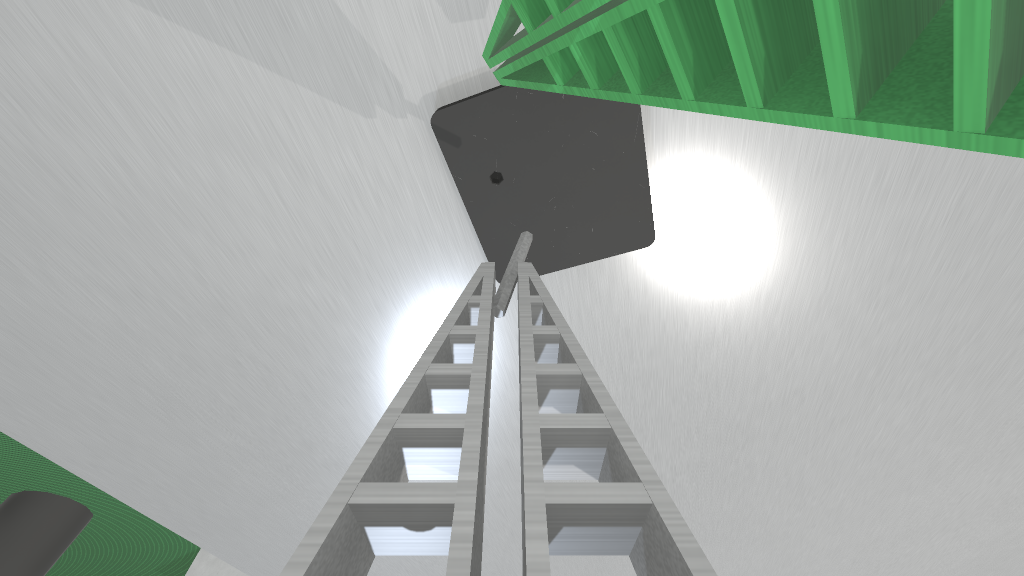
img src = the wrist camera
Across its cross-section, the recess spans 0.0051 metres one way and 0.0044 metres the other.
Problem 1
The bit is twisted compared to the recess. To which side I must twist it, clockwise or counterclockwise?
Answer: Counterclockwise

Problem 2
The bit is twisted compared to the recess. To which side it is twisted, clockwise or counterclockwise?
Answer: Clockwise

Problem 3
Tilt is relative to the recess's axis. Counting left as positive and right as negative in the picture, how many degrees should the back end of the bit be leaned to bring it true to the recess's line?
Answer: -13.7°

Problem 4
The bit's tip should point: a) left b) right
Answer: a

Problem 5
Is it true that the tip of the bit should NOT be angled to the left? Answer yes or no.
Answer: no

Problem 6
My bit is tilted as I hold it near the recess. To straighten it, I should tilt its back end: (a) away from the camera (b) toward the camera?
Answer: b

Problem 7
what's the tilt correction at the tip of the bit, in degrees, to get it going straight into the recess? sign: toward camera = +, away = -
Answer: -5.4°

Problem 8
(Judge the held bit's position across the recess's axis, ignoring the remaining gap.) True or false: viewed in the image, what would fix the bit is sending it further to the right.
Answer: False

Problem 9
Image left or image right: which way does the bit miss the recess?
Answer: Image right

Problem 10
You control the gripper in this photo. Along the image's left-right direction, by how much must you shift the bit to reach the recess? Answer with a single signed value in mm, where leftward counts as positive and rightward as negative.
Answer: +11.0 mm

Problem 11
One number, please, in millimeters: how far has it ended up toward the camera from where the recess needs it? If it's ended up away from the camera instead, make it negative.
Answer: -6.5 mm
